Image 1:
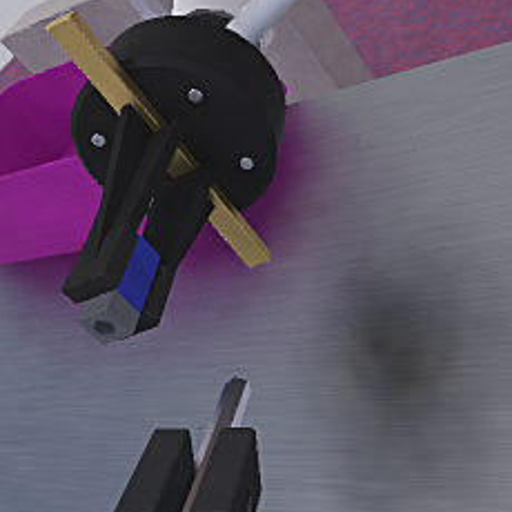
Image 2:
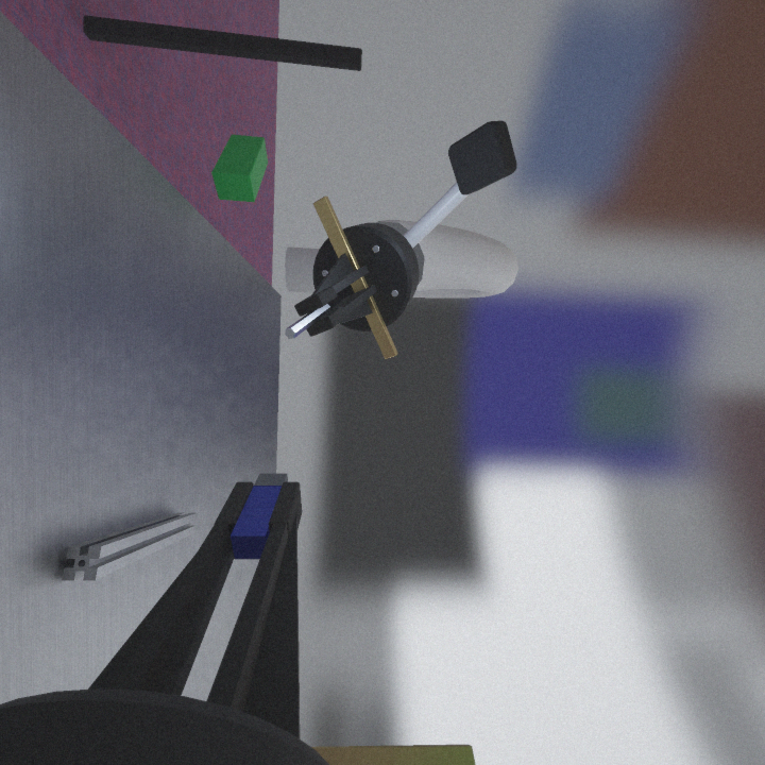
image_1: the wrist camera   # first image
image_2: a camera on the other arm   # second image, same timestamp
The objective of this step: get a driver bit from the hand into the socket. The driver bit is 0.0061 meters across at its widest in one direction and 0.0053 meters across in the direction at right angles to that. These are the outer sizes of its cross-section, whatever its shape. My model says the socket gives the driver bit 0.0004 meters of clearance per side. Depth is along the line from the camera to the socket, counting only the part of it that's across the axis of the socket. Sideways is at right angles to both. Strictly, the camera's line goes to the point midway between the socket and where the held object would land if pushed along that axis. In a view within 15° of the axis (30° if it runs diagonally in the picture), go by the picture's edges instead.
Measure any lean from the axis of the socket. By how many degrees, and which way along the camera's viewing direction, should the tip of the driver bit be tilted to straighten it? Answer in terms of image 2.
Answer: 13° toward the camera

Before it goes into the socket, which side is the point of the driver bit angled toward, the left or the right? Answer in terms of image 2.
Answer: It's angled toward the left.

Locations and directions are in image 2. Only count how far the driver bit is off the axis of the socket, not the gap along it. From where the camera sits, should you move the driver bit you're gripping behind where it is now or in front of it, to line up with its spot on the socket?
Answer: Behind

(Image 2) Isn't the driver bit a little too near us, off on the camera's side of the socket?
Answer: Yes

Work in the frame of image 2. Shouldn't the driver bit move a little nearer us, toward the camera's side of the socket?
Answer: No

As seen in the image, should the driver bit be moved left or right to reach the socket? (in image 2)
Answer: Right

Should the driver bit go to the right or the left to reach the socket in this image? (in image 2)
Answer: The right

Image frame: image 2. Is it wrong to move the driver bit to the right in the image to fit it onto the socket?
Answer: No
